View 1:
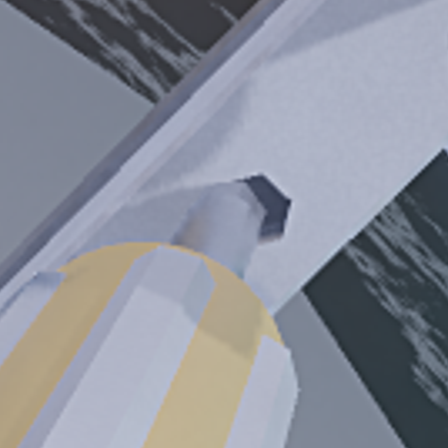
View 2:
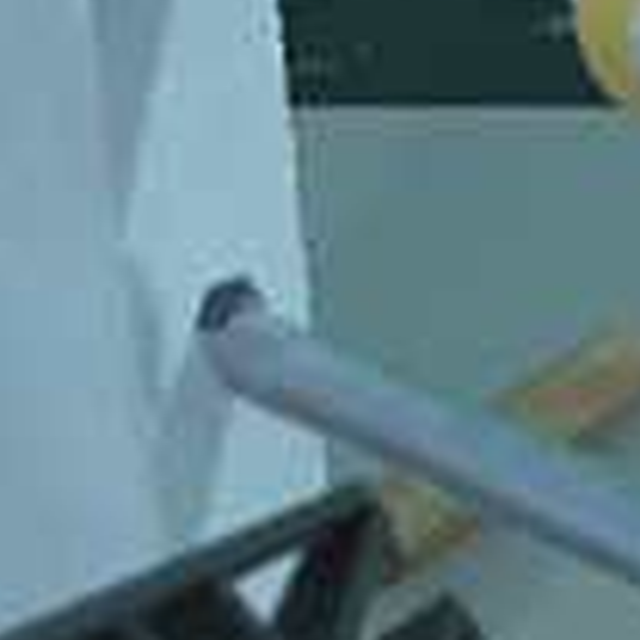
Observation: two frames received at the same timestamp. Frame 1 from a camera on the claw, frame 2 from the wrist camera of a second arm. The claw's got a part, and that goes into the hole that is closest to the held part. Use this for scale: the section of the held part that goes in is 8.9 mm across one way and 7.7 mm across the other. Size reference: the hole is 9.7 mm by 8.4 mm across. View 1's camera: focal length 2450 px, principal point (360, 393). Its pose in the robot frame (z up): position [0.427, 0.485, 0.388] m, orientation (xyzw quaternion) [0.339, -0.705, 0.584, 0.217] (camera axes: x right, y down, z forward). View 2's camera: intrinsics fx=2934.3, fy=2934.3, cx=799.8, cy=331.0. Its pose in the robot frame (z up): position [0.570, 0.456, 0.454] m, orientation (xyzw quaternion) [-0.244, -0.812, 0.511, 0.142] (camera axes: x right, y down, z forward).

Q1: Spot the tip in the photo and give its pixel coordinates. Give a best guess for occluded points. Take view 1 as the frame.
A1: (229, 213)
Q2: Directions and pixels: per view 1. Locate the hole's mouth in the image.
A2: (252, 211)
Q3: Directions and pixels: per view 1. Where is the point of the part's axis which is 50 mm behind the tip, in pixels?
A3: (179, 314)
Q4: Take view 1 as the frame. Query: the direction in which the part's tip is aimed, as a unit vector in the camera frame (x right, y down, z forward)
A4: [0.05, -0.27, 0.96]
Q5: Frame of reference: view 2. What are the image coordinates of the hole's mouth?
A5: (230, 318)
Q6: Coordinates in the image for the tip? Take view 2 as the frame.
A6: (242, 349)
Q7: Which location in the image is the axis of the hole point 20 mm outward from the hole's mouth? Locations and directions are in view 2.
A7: (365, 375)
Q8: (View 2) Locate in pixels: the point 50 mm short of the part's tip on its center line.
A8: (594, 512)
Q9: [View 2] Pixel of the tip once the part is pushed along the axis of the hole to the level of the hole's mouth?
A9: (213, 337)
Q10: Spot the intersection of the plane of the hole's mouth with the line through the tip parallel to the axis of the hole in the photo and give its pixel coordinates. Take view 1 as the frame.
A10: (232, 205)
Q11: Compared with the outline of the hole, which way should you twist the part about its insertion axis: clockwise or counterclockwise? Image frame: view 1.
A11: Twist it counterclockwise.
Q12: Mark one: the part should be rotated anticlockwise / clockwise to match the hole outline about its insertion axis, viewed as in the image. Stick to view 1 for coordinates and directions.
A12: anticlockwise
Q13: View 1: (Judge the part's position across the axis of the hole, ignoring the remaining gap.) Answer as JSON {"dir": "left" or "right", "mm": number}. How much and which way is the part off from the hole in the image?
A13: {"dir": "left", "mm": 2.5}
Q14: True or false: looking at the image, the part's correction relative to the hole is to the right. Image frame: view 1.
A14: True
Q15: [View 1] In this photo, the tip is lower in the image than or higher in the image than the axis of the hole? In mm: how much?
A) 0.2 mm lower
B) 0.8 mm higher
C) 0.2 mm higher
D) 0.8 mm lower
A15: B
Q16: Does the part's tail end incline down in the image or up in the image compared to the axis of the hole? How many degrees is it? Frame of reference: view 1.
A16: Up, 2 degrees
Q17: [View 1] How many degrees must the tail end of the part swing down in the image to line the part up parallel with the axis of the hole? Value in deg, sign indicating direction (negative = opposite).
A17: +2
